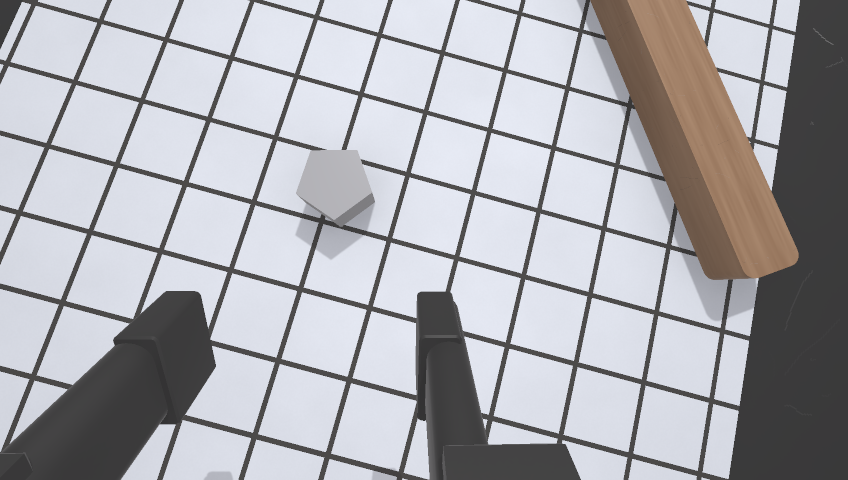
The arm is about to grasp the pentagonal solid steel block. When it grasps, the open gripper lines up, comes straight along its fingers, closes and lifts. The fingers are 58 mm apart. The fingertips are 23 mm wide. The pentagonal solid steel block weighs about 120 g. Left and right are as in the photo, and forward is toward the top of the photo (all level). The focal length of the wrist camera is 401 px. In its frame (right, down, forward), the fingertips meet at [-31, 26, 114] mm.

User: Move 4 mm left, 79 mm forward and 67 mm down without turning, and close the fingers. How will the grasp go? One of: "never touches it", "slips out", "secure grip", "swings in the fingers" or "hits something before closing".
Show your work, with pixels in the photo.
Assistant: Open fingertips: [281, 147] and [404, 149]
Their height above the table: 13 mm
Way in: clear.
The fingers overlap it by 14 mm from their tips.
Width at the pads: 29 mm
Once gripped, the pads press on it about 20° from head-on.
Weight: about 120 g
Center of mass: [337, 186]
The pads can hold that.
Answer: secure grip
